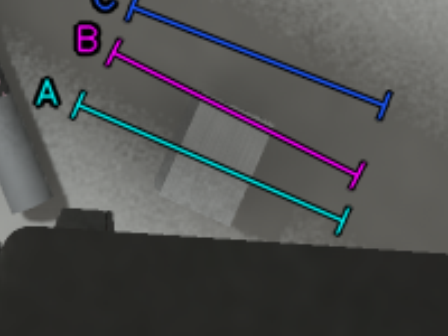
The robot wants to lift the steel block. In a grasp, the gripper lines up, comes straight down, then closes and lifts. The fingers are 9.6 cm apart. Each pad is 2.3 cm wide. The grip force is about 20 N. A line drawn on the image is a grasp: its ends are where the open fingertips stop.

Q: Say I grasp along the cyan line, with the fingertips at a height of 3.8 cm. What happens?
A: The fingers miss it, and close on air.
